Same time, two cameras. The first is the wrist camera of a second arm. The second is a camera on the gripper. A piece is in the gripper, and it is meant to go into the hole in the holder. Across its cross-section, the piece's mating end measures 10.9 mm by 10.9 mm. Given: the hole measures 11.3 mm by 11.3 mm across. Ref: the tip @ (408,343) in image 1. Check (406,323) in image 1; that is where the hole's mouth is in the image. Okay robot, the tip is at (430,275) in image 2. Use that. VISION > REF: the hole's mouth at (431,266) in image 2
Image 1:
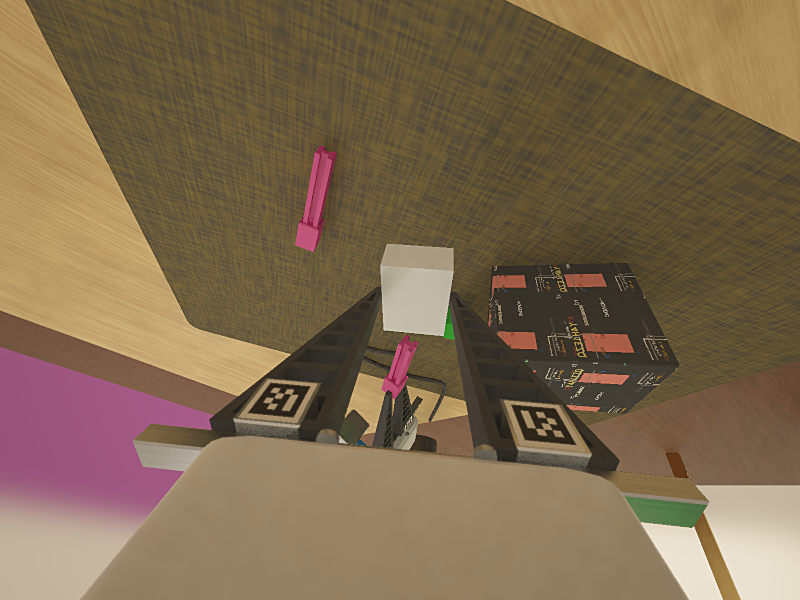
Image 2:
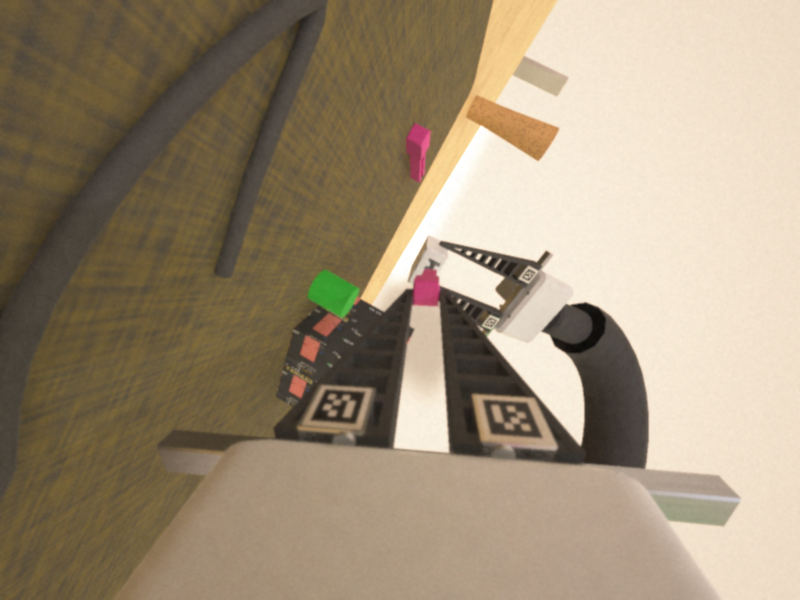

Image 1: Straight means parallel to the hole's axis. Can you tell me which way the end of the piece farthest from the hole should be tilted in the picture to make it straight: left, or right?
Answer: Right

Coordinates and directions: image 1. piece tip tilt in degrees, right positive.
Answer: 10

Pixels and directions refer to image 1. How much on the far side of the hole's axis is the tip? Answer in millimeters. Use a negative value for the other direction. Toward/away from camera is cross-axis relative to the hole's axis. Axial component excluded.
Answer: 0

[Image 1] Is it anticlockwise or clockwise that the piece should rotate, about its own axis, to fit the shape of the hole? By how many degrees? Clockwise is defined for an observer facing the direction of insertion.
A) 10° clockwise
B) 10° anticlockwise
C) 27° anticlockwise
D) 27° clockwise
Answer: D

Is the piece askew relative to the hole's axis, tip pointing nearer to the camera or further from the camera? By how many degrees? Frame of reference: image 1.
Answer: 7° nearer

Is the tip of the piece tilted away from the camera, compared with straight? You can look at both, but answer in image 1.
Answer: No
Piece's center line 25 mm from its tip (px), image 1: (402,359)
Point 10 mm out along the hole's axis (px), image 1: (406,333)
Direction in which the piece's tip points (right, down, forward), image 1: [0.16, -0.64, -0.75]
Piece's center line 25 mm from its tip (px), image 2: (429,279)
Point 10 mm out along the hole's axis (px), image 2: (431,269)
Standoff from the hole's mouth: 21 mm
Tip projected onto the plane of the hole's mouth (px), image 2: (430,267)
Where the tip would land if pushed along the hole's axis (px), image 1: (409,323)

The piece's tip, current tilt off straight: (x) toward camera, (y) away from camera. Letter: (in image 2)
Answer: y

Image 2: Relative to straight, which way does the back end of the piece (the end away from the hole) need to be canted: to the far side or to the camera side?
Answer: Far side
